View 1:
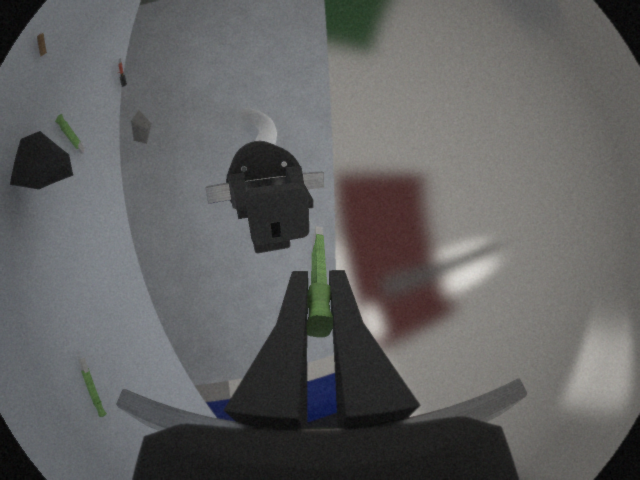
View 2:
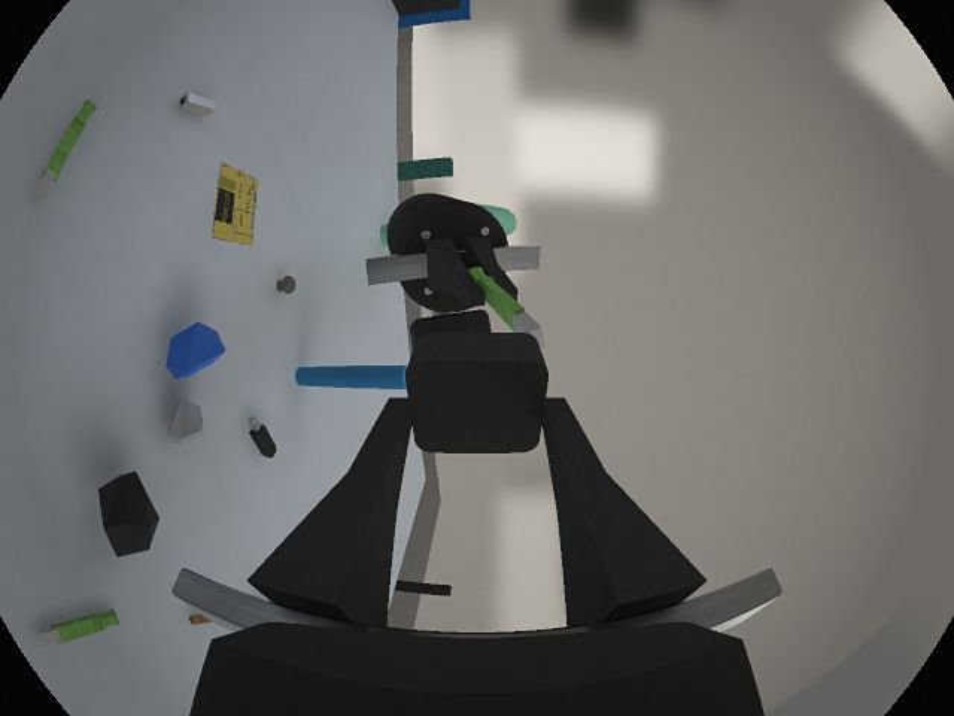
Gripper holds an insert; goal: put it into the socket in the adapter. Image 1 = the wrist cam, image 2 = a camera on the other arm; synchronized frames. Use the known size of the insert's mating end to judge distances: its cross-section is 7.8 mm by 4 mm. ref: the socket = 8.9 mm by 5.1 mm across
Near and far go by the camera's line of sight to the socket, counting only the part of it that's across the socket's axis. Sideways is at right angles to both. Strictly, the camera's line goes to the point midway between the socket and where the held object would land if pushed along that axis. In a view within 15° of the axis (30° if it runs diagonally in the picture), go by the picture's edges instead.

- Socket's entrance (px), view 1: [275, 230]
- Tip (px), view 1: [317, 232]
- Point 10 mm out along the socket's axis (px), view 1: [278, 237]
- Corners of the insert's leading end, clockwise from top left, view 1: [315, 225], [322, 227], [319, 239], [312, 238]
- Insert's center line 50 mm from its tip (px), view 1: [318, 296]
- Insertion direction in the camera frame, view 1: [-0.32, -0.44, 0.84]
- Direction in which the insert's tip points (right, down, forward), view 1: [-0.02, -0.49, 0.87]
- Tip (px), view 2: [537, 339]
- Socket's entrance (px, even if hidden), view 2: [467, 357]
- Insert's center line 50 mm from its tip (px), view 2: [485, 287]
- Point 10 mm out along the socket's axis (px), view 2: [468, 341]
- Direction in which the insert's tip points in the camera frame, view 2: [0.30, 0.49, -0.82]
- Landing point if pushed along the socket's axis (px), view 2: [542, 354]
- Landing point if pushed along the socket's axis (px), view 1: [312, 226]
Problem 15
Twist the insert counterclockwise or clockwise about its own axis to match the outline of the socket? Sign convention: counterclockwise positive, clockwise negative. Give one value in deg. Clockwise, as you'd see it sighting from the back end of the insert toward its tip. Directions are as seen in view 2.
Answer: +14.5
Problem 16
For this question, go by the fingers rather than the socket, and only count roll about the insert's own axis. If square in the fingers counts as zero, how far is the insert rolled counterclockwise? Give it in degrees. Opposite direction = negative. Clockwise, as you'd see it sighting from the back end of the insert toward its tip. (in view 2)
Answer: -14.5
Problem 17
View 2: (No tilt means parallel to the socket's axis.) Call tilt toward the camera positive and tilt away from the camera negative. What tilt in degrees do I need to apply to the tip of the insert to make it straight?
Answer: +3.9°
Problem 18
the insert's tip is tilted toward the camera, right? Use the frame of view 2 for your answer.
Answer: no
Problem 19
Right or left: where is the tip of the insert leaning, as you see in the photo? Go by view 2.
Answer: right
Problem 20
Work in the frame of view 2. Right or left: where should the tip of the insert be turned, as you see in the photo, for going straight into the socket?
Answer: left
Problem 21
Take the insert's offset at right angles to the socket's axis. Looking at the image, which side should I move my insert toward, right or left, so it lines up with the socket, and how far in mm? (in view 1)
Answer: Left, 19.3 mm
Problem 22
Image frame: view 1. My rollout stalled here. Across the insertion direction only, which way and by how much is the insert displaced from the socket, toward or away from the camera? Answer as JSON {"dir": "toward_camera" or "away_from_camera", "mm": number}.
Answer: {"dir": "away_from_camera", "mm": 8.9}
